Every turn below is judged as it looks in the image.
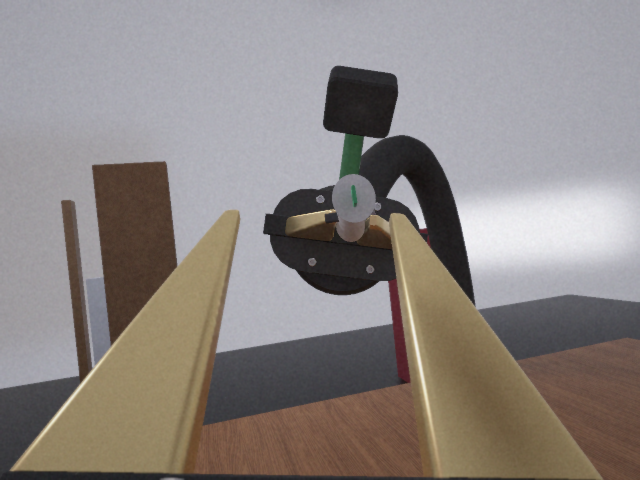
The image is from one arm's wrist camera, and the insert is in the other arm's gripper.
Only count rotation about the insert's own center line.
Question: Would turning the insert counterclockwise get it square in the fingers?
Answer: No
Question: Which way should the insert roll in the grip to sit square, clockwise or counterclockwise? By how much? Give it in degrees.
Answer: Clockwise, 15°
